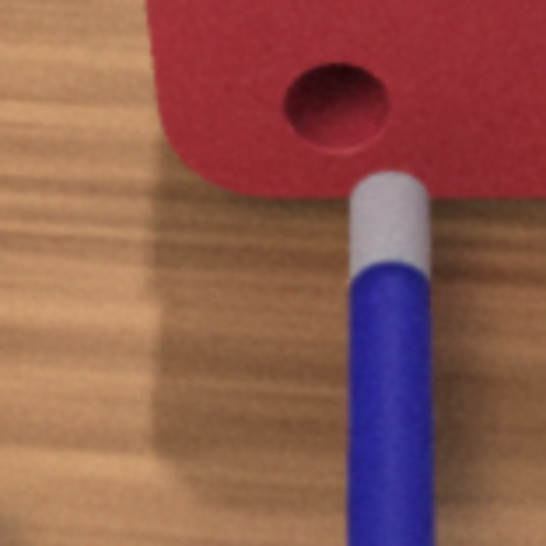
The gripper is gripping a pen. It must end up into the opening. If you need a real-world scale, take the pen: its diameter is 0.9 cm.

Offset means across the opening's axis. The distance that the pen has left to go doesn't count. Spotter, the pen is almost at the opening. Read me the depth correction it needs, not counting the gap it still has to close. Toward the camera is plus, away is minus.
+4.1 mm

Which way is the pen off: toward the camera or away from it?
Away from the camera, 4.1 mm.

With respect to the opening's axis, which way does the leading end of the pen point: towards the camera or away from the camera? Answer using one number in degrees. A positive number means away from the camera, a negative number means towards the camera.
0

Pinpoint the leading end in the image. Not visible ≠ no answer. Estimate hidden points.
(389, 197)

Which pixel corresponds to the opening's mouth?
(337, 109)

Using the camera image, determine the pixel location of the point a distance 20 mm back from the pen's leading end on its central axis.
(390, 331)

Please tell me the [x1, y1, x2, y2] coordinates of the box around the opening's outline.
[285, 66, 389, 151]

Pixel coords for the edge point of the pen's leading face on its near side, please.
(390, 172)

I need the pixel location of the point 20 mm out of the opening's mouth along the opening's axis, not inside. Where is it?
(335, 239)

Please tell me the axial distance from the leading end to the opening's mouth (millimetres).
9.3

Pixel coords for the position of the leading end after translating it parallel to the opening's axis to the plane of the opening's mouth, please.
(389, 138)

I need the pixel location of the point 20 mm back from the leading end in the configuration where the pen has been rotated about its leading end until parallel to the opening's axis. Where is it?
(390, 331)
